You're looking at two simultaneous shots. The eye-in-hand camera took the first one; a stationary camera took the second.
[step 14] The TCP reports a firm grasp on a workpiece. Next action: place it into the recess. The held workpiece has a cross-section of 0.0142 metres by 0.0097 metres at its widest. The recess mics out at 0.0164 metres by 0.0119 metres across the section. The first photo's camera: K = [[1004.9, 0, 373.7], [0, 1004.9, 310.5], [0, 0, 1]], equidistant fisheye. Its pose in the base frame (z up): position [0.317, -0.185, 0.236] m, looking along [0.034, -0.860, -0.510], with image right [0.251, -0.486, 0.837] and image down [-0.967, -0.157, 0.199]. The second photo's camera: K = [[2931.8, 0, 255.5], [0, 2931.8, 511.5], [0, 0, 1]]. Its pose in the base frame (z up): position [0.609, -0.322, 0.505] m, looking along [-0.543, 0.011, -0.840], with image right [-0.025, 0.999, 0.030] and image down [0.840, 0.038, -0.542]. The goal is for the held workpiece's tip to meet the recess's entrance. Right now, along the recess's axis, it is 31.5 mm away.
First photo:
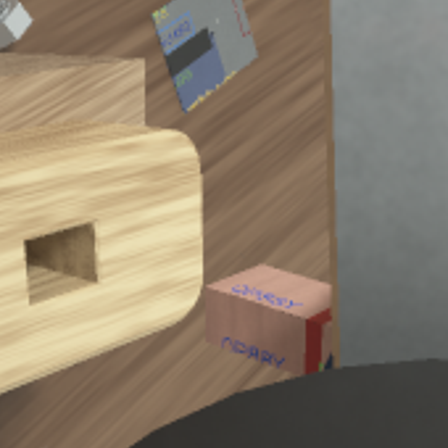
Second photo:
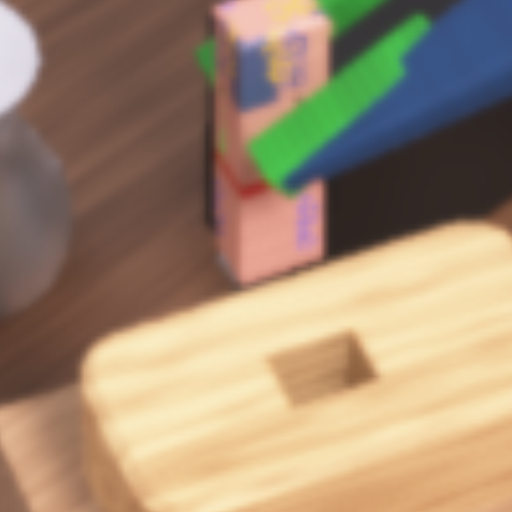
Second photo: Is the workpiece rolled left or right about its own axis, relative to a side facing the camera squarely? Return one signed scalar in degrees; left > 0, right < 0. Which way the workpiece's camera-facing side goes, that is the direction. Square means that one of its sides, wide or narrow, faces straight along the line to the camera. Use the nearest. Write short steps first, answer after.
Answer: Across its tip, its midline runs from (233, 266) to (304, 241)
Square to the camera, that would run from (230, 253) to (308, 254)
So it's rolled about 25° right
=> -25
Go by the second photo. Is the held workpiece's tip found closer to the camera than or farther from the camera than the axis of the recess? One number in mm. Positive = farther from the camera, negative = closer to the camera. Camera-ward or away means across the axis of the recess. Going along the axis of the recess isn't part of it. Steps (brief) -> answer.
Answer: The second photo: tip at (269, 253), recess at (321, 365)
The first photo: tip at (230, 301), recess at (64, 263)
Let g be the gap along the axis, d the offset away from the second photo's camera, and s the offset to the right in the second photo
s ≈ -10.0 mm
In the second photo it looks 17.2 mm out along the axis: 0.59 g + 0.81 d + 0.01 s = 17.2
In the first photo it looks -1.0 mm across the axis (down is positive): 1.0 d - 0.04 s = -1.0
Solving: g = 31.2 mm, d = -1.4 mm
=> -1.4
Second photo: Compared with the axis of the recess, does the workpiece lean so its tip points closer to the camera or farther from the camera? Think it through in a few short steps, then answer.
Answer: If it were straight, the workpiece would be seen about 38° from end-on
It's seen about 41° from end-on
Its back end leans 41 - 38 = 3° farther from the camera, so its tip points closer to the camera
=> Closer
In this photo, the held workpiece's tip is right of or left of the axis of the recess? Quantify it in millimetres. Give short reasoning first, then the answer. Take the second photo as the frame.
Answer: Tip at (269, 253), recess at (321, 365)
Gap along the axis ≈ 31.5 mm
Pushed straight in, it lands at (262, 367)
Its miss has a component of 58.6 px left
Scale that way ≈ 5.87 px/mm
Offset = 58.6 / 5.87 = 10.0 mm
=> Left, 10.0 mm
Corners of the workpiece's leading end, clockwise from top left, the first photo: (205, 288), (254, 268), (253, 312), (205, 334)
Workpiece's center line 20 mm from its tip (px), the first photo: (327, 332)
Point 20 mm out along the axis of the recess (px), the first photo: (140, 283)
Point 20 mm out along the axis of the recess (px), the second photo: (327, 294)
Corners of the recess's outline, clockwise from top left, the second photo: (263, 353), (351, 324), (380, 376), (291, 406)
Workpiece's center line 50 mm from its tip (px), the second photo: (271, 30)
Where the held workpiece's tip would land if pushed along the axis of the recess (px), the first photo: (103, 268)
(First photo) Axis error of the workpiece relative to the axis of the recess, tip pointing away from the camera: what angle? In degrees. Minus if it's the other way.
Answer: -2
